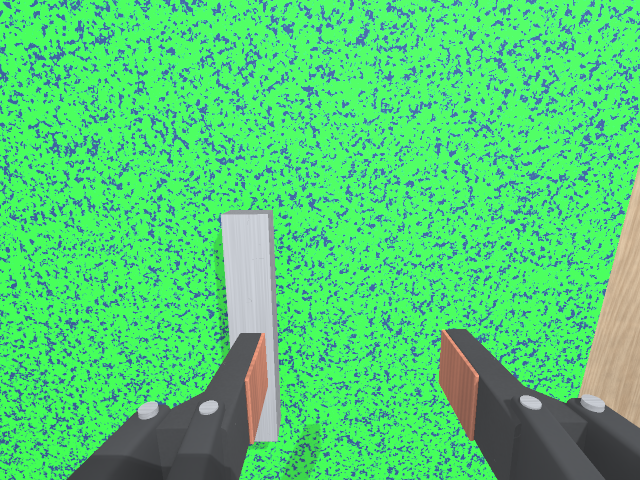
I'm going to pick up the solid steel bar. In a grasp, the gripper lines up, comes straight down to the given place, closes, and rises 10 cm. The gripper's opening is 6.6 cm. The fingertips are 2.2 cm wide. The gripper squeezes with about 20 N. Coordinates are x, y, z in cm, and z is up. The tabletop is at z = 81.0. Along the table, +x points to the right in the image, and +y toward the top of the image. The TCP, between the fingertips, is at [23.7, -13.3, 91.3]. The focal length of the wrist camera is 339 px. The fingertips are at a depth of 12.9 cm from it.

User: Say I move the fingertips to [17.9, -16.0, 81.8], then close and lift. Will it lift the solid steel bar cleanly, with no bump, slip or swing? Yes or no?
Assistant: Yes
